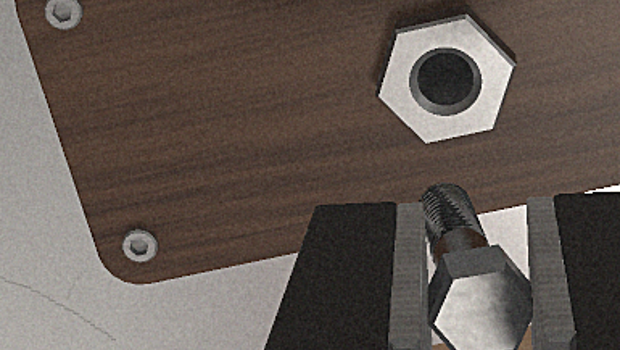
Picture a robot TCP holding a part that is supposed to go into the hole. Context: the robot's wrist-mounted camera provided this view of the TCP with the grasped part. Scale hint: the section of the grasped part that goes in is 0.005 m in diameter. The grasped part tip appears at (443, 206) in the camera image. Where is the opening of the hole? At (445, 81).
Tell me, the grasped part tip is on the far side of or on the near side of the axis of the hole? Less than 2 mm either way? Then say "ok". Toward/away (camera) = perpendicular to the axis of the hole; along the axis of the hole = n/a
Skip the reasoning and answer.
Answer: ok

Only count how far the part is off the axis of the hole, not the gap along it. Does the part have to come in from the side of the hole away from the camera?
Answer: Yes

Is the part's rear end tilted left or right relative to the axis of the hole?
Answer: right

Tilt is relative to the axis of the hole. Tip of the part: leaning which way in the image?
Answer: Left

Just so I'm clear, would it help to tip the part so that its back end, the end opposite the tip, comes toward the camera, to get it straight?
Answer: No

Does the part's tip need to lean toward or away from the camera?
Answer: It needs to lean toward the camera.

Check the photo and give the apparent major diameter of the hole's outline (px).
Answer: 57 px

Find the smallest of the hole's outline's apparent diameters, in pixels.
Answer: 53 px

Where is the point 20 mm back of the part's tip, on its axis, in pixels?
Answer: (481, 306)

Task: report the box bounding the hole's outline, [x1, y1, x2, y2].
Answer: [417, 55, 473, 108]

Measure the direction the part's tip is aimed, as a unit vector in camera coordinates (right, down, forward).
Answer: [-0.13, -0.28, 0.95]

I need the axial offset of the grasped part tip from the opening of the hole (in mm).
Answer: 31.1 mm

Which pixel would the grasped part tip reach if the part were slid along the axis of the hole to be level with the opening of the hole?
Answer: (446, 87)

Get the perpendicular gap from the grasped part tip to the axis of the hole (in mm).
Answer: 0.6 mm
